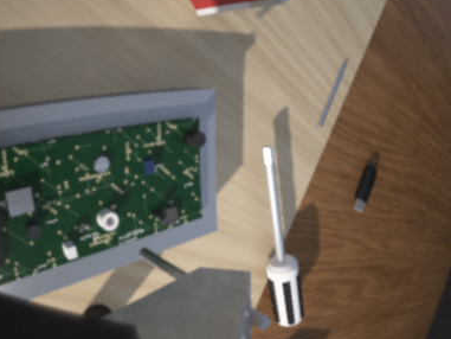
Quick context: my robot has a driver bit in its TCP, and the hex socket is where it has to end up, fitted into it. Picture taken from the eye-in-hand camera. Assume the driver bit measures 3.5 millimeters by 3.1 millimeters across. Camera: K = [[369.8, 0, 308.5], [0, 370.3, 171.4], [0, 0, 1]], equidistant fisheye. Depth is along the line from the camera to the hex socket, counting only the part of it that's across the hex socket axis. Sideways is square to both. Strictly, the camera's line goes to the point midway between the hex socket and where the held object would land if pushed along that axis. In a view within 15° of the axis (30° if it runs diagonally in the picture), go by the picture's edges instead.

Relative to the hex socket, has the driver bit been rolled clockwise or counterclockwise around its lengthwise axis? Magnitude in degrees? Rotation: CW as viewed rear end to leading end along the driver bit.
Unclear from this view: somewhere between 23° clockwise and 12° counterclockwise. I'd look again from closer, or from another side.
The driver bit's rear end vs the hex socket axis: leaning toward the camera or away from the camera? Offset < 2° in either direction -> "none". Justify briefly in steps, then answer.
Leading end at (143, 252)
50 mm back along its center line: (250, 315)
If it were straight, that would be at (249, 328)
The difference has a component of 6.8 px toward the camera
At about 2.42 px/mm, that's 6.8 / 2.42 = 2.8 mm
Its rear end leans asin(2.8 / 50) = 3° that way, so its leading end points away from the camera
=> toward
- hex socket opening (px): (110, 221)
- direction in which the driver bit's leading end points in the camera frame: [-0.80, -0.14, 0.59]
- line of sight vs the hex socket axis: 30°
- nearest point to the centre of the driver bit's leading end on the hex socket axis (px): (142, 248)
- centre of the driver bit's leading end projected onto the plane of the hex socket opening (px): (110, 225)
